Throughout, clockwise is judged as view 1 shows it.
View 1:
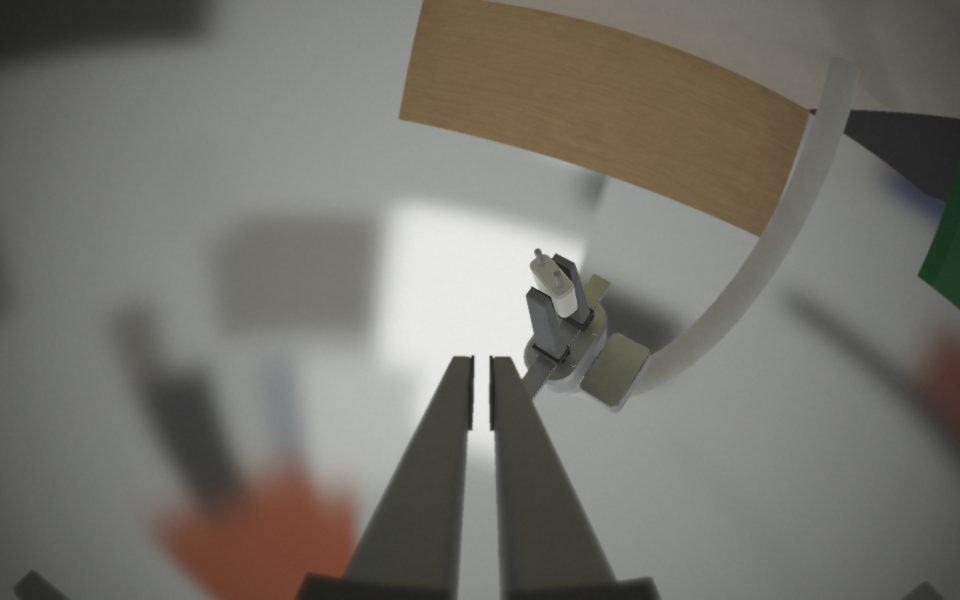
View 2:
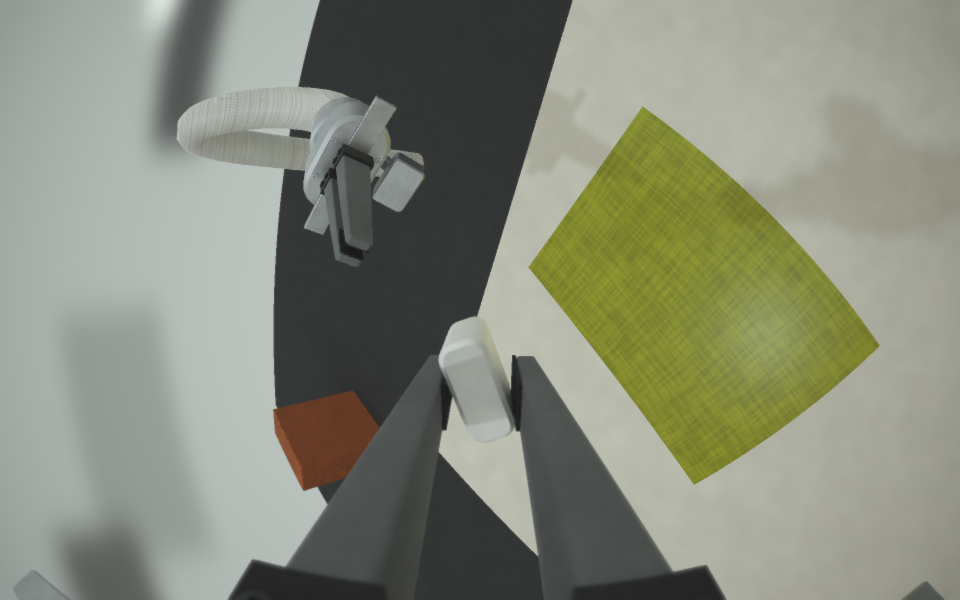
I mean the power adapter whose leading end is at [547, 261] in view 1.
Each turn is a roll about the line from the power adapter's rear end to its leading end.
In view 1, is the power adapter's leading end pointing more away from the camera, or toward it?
toward
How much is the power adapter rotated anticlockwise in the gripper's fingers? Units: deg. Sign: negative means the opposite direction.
-21
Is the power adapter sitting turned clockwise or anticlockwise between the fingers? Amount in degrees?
clockwise, 21°
